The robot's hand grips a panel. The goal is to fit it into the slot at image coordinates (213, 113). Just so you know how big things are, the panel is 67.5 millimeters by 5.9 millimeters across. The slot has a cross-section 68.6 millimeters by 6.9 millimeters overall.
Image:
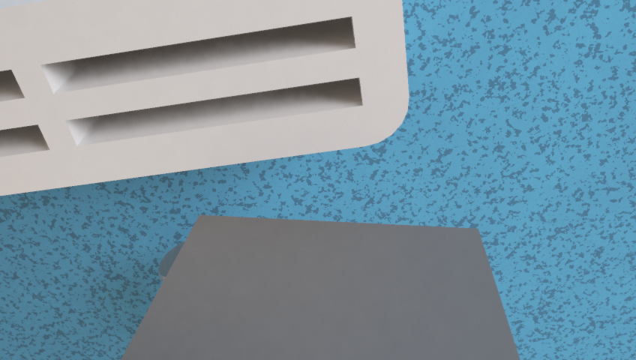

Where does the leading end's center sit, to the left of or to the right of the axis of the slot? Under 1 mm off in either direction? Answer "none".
Right

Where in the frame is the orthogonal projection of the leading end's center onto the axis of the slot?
[206, 129]

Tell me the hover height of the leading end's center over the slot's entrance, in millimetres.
8.3 mm

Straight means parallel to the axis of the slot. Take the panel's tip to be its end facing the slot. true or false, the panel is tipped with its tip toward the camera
false

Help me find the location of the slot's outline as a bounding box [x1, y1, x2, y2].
[65, 77, 362, 146]

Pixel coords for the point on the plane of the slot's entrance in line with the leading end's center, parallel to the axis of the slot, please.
[335, 211]

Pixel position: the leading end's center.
[335, 231]

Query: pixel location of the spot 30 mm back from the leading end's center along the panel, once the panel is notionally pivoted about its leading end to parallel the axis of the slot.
[340, 324]

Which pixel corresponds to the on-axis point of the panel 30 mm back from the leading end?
[327, 313]

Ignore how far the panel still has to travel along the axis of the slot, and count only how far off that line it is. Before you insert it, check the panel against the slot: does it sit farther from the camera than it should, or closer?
Farther

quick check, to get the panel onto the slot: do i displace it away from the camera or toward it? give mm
toward the camera, 23.6 mm

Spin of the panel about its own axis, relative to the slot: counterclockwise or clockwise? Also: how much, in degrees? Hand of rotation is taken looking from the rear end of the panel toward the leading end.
Clockwise, 8.9°
